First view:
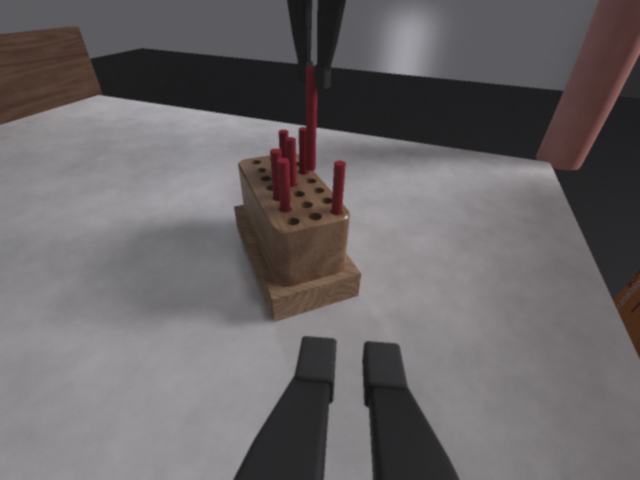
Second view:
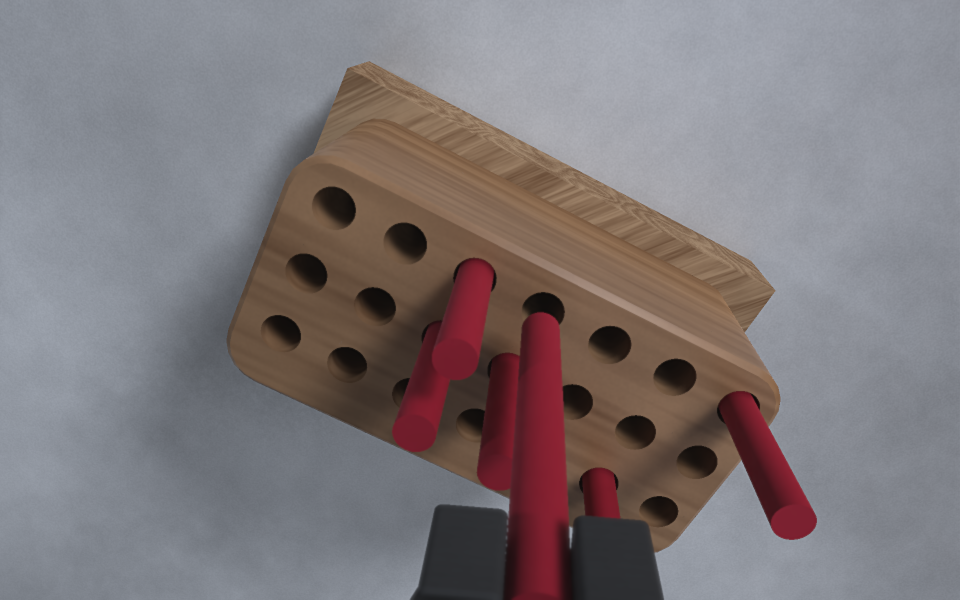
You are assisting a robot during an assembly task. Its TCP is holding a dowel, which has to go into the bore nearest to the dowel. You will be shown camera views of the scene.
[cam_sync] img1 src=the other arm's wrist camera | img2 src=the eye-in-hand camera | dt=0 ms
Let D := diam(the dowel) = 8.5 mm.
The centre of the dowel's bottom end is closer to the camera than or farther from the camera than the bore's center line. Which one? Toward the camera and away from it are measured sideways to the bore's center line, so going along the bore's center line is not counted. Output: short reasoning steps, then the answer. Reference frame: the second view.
The second view: tip at (540, 329), bore at (543, 312)
The first view: tip at (310, 168), bore at (310, 180)
Let g be the gap along the axis, d the offset away from the second view's camera, and s the offset to the right in the second view
s ≈ -0.6 mm
In the second view it looks 4.0 mm out along the axis: 0.4 g + 0.92 d = 4.0
In the first view it looks 10.4 mm out along the axis: 0.88 g - 0.36 d - 0.3 s = 10.4
Solving: g = 11.4 mm, d = -0.6 mm
So: Closer
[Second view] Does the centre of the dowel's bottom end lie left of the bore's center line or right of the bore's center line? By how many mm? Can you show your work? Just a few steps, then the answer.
Tip at (540, 329), bore at (543, 312)
Gap along the axis ≈ 11.4 mm
Pushed straight in, it lands at (540, 309)
Its miss has a component of 2.3 px left
Scale that way ≈ 4.22 px/mm
Offset = 2.3 / 4.22 = 0.5 mm
So: Left, 0.5 mm
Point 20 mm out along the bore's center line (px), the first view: (311, 160)
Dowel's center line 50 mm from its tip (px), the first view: (311, 111)
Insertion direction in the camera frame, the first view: [-0.03, 0.79, 0.62]
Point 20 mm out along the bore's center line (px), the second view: (543, 349)
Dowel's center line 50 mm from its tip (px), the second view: (539, 463)
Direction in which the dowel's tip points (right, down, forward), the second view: [0.09, -0.39, 0.92]
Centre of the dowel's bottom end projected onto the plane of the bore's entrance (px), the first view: (310, 180)
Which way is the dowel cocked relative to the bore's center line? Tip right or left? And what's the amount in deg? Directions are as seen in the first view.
0°
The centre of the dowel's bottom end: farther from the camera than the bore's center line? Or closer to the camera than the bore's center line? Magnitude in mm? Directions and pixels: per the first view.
Farther, 0.8 mm
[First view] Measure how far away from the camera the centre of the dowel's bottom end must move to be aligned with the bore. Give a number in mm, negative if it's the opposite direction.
-0.8
